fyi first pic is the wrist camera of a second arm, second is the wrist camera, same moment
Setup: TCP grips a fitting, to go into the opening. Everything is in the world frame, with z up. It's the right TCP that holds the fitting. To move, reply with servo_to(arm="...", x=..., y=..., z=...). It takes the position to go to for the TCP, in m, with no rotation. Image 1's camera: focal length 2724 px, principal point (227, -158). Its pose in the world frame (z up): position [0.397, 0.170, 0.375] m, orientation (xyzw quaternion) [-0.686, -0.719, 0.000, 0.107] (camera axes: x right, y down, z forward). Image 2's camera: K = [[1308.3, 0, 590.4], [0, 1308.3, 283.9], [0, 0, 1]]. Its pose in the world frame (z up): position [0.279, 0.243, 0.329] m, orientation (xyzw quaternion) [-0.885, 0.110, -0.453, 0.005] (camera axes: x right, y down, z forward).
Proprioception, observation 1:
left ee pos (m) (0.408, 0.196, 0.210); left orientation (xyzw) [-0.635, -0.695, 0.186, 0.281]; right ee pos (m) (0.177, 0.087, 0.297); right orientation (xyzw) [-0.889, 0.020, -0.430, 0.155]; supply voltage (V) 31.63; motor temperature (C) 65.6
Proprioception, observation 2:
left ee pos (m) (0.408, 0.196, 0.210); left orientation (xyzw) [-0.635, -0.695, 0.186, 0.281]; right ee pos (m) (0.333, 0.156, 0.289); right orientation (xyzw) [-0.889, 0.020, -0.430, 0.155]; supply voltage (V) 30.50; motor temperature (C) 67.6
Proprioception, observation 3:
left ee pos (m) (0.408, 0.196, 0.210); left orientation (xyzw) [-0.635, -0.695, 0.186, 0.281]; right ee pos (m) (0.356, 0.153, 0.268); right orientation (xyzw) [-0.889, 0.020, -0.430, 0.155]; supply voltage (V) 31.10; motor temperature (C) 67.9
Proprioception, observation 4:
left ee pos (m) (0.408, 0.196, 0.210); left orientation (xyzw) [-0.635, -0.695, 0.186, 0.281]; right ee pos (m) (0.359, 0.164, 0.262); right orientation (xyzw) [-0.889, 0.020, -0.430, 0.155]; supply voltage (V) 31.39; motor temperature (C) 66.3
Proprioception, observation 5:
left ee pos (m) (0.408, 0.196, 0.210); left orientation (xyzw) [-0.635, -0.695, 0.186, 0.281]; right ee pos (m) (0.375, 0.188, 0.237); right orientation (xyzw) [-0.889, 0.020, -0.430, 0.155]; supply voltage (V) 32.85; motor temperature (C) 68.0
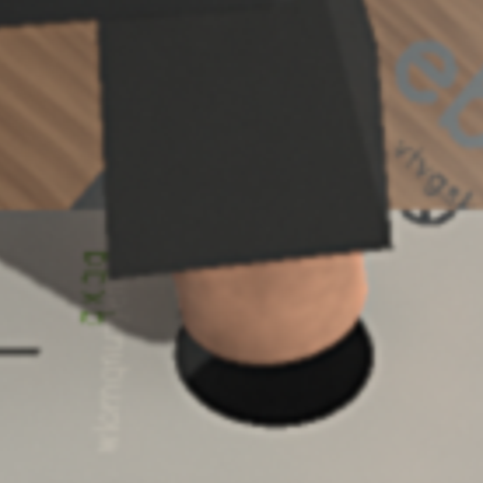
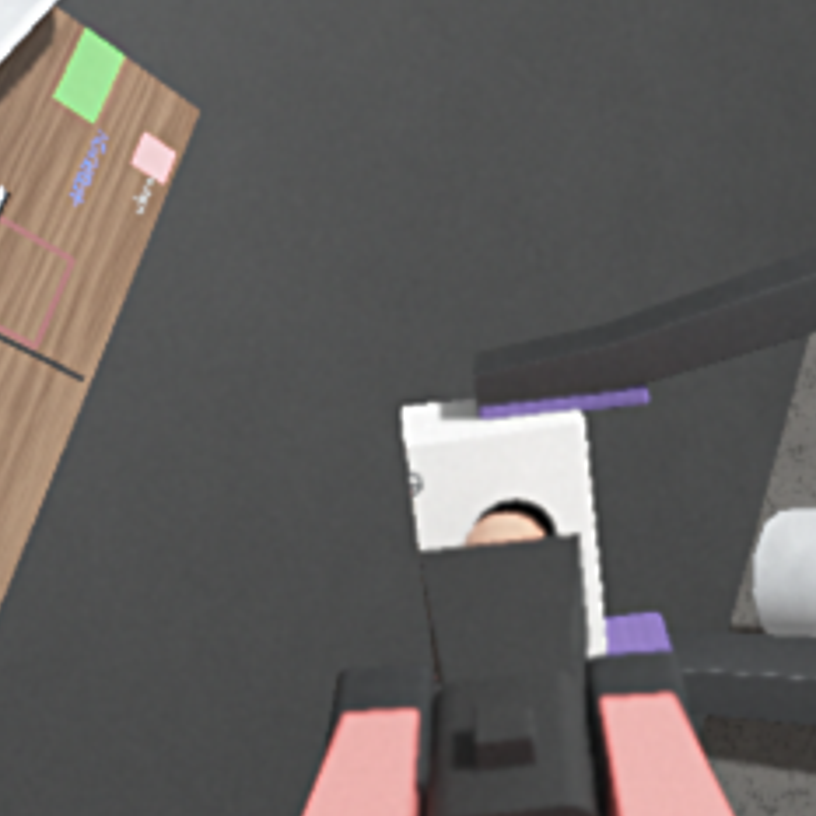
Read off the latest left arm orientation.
[-0.635, -0.695, 0.186, 0.281]
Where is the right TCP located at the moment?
(0.375, 0.188, 0.237)
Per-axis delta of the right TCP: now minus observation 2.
(0.042, 0.032, -0.052)
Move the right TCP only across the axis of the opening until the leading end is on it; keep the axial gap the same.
servo_to(arm="right", x=0.376, y=0.188, z=0.238)
